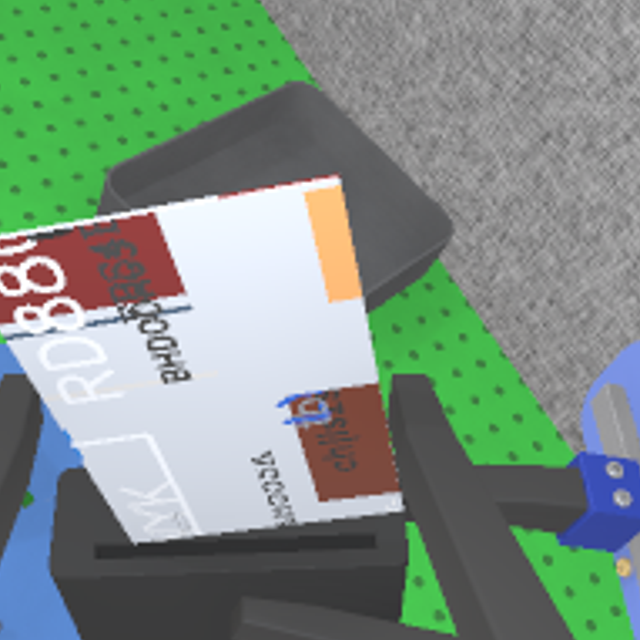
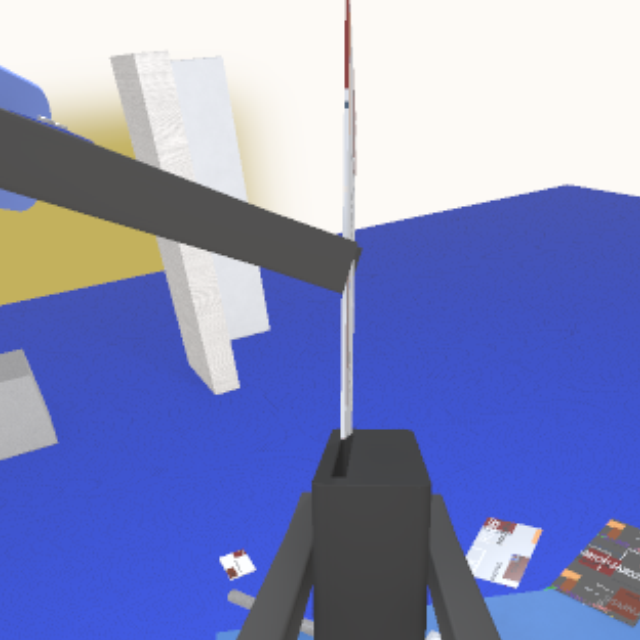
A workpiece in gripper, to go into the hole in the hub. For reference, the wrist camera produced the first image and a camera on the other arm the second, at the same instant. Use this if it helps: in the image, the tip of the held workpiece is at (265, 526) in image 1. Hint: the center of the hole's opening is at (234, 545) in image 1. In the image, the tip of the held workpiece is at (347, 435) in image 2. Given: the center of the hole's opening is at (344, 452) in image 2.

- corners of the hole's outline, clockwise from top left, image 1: (95, 544), (374, 532), (376, 546), (94, 558)
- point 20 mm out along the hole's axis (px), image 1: (226, 493)
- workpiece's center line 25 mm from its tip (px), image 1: (237, 458)
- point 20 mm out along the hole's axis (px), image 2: (344, 375)
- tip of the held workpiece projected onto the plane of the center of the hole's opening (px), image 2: (347, 457)
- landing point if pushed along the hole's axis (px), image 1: (266, 539)
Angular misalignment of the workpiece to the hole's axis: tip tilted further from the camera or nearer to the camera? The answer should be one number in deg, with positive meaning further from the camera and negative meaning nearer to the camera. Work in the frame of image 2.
-9
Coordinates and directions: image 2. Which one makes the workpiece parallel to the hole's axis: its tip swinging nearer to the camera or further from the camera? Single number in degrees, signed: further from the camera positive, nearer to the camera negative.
+9
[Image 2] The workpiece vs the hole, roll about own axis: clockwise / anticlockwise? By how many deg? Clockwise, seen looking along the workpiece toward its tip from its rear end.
0 degrees
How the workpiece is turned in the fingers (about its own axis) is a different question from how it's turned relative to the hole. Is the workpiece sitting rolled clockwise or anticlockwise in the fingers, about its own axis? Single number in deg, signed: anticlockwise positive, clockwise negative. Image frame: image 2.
0
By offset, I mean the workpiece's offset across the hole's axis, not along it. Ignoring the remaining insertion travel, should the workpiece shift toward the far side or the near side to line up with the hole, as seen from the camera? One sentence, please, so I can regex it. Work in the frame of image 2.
It should shift toward the far side.
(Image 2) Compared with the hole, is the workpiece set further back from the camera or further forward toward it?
Further forward
